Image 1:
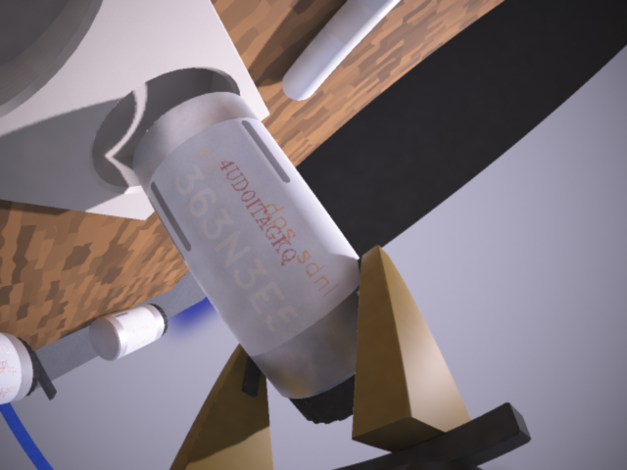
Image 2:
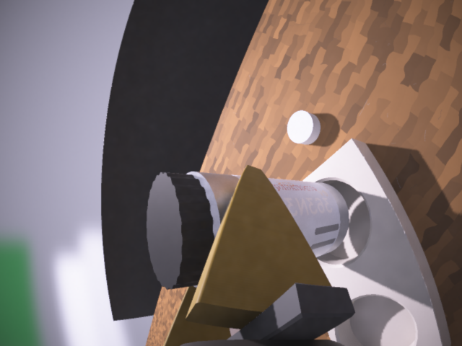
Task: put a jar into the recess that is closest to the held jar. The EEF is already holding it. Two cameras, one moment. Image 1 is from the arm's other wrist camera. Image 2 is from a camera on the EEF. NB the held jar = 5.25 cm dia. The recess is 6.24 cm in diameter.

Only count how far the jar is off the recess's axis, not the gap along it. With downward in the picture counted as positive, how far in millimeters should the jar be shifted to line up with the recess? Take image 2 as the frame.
+5 mm
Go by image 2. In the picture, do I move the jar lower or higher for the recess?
Move it lower in the picture.
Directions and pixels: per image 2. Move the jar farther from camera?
No
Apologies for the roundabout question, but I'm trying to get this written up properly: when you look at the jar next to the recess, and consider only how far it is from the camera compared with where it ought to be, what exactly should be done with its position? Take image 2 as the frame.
Move it closer to the camera
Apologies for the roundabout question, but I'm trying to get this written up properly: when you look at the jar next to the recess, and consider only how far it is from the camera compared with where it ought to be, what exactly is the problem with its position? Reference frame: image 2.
It's too far from the camera
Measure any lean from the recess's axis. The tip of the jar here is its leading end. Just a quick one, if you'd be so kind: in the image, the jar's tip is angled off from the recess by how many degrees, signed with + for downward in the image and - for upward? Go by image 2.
+2°
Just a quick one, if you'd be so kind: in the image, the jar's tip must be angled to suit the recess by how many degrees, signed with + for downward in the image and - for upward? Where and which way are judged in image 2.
-2°
